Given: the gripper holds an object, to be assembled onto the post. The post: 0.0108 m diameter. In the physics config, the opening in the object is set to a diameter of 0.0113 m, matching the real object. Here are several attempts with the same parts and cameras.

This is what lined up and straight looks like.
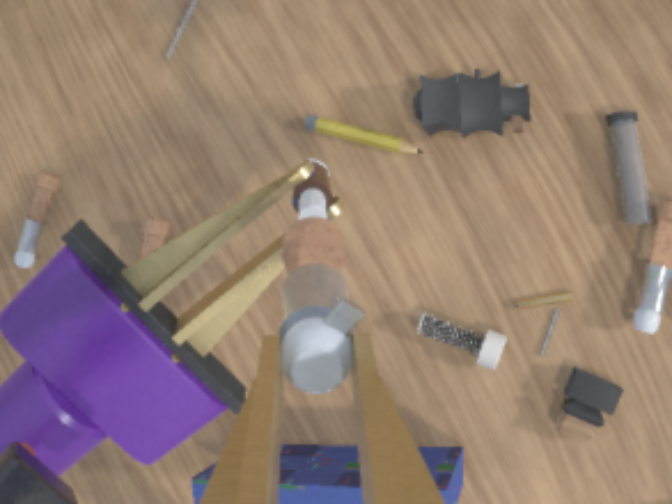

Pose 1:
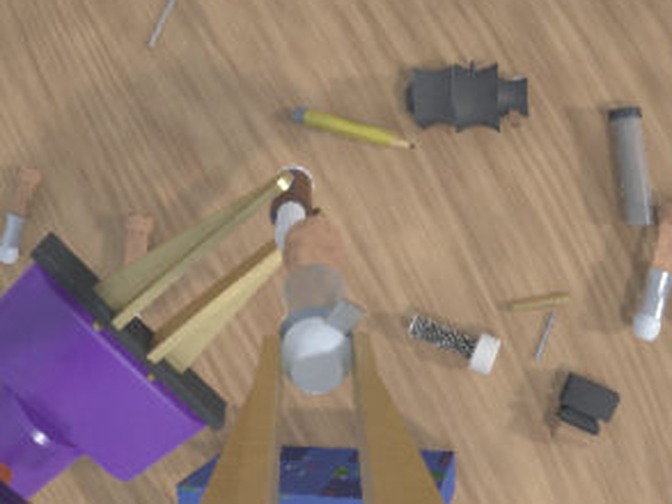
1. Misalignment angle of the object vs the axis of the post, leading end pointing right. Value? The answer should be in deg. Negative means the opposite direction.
0
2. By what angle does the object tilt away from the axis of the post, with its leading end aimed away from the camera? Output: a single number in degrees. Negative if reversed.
3
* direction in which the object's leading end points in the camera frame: [-0.01, -0.52, 0.86]
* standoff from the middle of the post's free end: 10.4 mm

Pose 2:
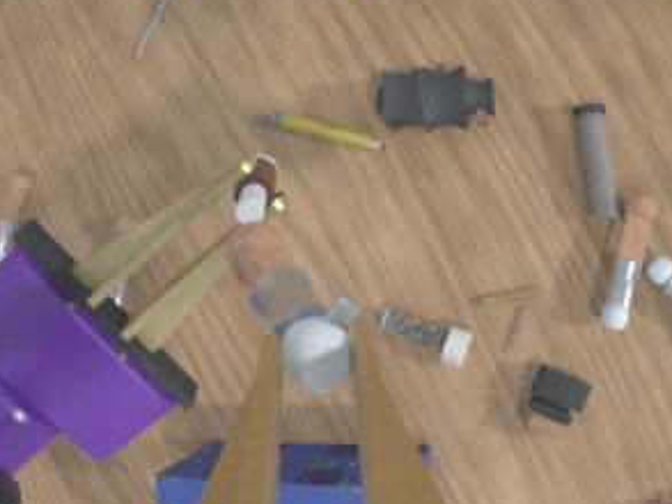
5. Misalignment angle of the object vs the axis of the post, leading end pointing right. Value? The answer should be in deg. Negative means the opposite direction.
-15
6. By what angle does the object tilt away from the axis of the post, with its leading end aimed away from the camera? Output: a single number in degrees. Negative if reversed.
4
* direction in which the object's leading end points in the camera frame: [-0.27, -0.49, 0.83]
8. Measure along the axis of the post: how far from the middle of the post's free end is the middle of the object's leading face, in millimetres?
Hard to tell from this far: roughly 24 to 51 mm. A closer look would help.

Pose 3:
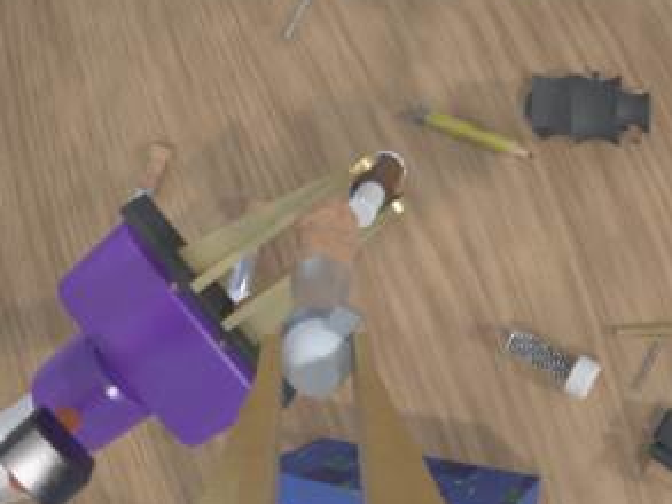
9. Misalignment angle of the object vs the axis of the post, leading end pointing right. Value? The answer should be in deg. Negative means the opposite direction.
-11
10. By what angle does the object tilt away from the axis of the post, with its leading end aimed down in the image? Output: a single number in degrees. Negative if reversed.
-5
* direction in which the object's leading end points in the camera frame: [0.06, -0.60, 0.80]
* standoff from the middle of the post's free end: 14.5 mm

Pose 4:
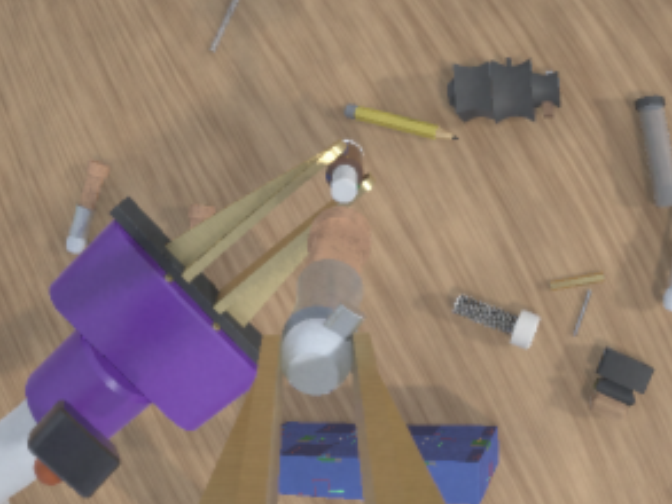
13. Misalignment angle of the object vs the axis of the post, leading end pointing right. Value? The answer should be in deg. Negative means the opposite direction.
3
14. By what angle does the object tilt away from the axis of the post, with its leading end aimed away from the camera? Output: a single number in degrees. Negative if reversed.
-3
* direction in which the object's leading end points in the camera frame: [0.12, -0.56, 0.82]
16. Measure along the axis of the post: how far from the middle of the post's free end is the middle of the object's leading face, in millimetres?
Hard to tell from this far: roughly 43 to 72 mm. A closer look would help.

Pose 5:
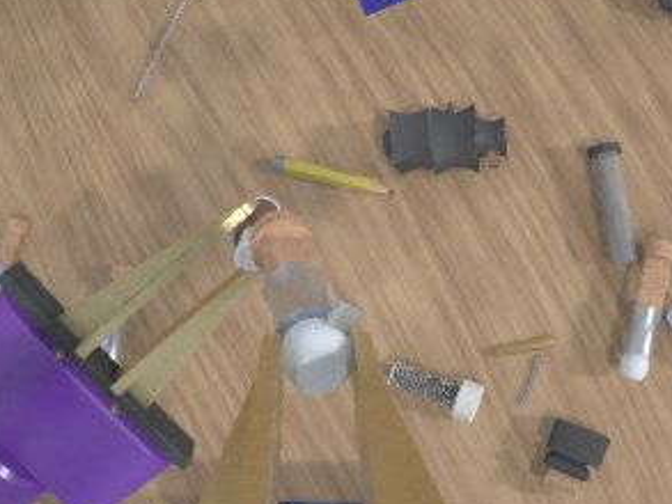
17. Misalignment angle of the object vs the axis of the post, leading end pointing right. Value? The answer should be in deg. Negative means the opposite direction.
-10
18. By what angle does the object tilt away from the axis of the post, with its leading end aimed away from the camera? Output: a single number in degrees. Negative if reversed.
-5
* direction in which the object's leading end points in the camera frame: [-0.16, -0.55, 0.82]
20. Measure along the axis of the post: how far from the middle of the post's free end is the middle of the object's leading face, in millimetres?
Hard to tell from this far: roughly 0 to 22 mm. A closer look would help.

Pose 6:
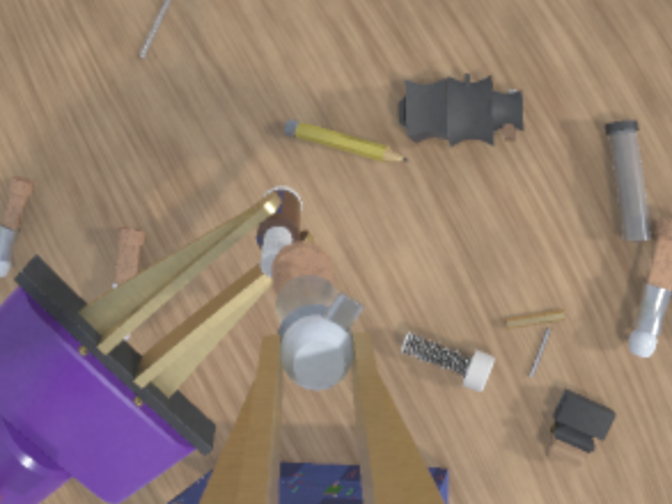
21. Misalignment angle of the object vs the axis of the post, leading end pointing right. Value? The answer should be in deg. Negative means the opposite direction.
-2
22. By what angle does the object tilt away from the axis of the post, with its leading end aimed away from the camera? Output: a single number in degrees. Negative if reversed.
10
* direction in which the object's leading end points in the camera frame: [-0.06, -0.40, 0.91]
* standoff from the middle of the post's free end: 2.0 mm

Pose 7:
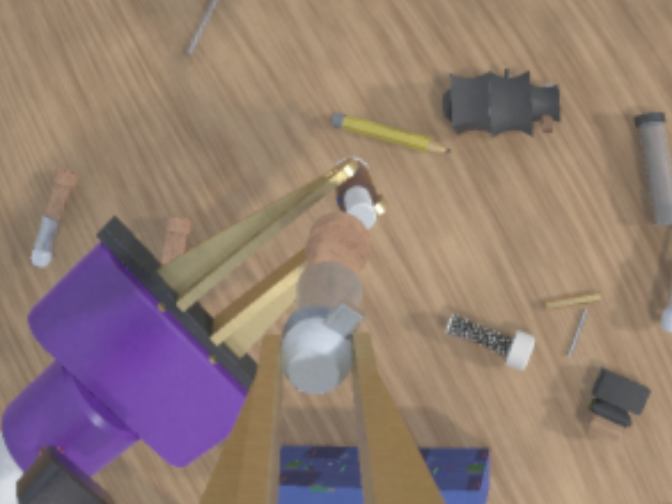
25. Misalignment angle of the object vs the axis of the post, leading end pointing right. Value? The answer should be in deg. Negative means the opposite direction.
7
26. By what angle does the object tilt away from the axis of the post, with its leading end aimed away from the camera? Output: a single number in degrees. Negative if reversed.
0
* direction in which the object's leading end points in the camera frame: [0.11, -0.54, 0.84]
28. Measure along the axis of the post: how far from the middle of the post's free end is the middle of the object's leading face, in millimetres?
Hard to tell from this far: roughly 18 to 45 mm. A closer look would help.
